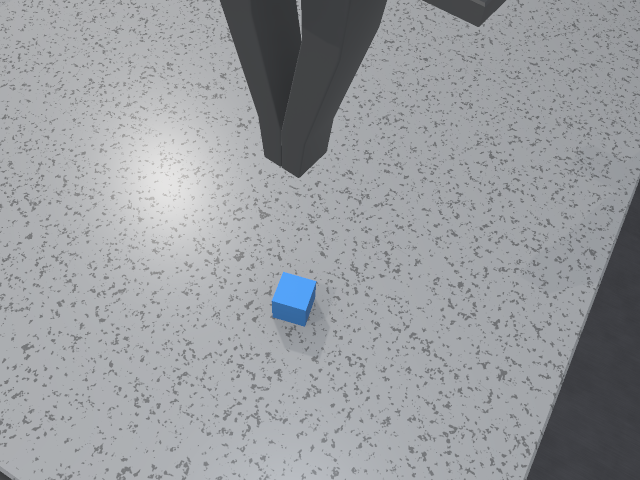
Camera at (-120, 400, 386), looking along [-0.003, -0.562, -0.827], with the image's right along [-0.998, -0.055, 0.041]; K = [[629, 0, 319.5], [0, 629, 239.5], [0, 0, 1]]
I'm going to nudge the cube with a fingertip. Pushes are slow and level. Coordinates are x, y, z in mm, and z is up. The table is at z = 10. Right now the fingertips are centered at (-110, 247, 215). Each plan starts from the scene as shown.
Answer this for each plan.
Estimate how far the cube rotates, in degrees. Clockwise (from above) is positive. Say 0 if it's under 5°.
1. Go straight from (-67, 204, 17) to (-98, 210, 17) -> -39
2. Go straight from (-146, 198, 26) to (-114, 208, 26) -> 21
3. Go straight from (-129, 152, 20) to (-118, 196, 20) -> 24
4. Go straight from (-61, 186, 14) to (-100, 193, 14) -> 21
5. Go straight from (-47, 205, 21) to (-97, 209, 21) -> -31
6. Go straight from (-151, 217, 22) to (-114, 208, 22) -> 21
